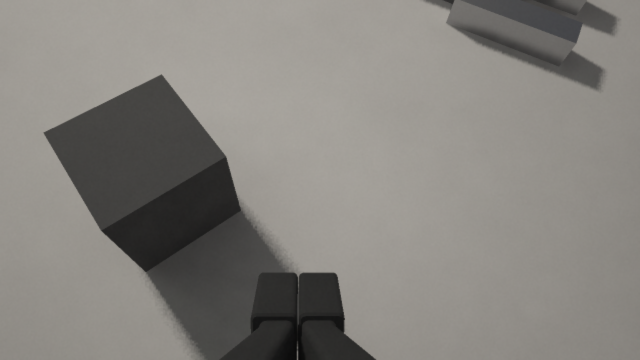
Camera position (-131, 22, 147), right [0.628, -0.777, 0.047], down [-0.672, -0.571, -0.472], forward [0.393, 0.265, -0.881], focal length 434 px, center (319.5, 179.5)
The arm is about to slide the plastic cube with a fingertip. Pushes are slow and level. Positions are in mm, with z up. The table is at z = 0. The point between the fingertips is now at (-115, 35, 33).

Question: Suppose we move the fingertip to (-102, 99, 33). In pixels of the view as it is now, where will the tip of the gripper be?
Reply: (165, 145)

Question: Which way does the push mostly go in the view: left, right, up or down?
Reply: up

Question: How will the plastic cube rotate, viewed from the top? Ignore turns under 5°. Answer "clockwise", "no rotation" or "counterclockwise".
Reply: counterclockwise
